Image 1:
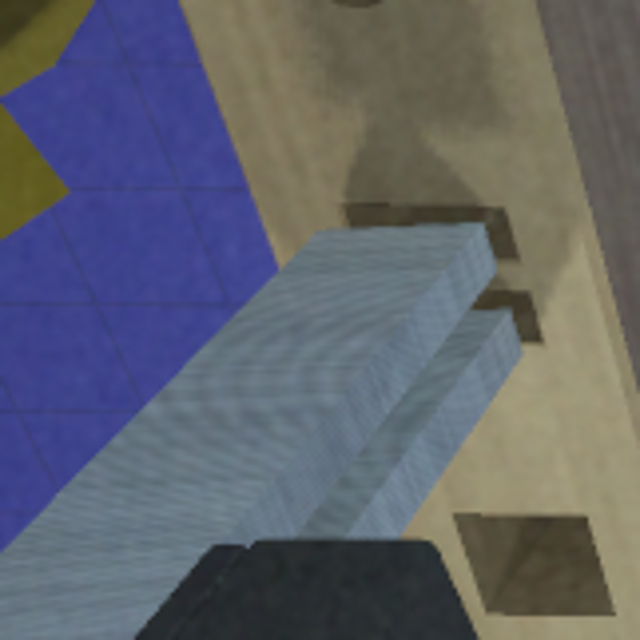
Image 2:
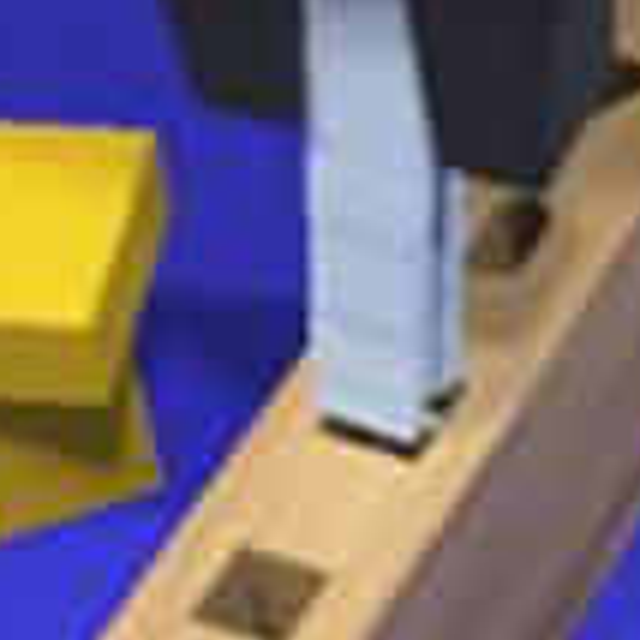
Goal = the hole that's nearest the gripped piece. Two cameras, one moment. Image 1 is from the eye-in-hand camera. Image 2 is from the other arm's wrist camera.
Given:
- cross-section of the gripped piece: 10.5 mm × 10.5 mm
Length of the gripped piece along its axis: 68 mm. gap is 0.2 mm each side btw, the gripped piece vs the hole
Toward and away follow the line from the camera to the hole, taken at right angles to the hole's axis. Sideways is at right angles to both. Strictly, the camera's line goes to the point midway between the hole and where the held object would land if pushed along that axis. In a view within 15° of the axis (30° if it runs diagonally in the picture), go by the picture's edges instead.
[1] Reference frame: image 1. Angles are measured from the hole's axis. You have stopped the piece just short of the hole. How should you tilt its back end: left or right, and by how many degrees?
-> Left, 3°
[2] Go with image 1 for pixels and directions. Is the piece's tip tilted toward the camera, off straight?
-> No.
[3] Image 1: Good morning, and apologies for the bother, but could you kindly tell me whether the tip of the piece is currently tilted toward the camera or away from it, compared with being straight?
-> Away
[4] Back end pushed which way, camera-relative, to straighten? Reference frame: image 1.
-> Away from the camera.
